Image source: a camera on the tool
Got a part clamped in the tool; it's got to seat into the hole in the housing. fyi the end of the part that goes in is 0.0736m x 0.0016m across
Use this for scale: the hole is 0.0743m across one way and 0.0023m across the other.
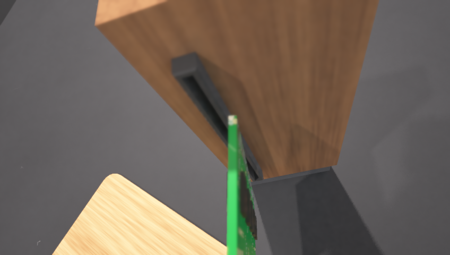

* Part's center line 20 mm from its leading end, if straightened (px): (256, 237)
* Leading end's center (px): (245, 170)

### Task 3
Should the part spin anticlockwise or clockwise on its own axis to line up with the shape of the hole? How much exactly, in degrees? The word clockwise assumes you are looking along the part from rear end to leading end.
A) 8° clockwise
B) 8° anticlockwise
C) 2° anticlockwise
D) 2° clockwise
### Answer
B

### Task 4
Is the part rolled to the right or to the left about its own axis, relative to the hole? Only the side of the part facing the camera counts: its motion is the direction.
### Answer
Right

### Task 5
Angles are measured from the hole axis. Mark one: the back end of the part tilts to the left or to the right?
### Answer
left

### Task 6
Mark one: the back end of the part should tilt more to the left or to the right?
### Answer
right
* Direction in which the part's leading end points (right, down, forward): [0.02, -0.89, 0.46]
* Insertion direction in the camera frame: [-0.12, -0.87, 0.48]
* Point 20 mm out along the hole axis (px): (246, 218)
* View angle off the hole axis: 67°

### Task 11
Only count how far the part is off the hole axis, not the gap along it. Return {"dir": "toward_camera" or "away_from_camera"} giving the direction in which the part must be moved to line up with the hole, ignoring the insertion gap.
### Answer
{"dir": "toward_camera"}

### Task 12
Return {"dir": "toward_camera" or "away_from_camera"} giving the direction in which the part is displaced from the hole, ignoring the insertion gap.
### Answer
{"dir": "away_from_camera"}
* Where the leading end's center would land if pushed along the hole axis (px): (244, 159)
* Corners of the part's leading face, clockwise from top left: (229, 118), (237, 118), (253, 195), (250, 195)
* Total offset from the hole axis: 10.0 mm
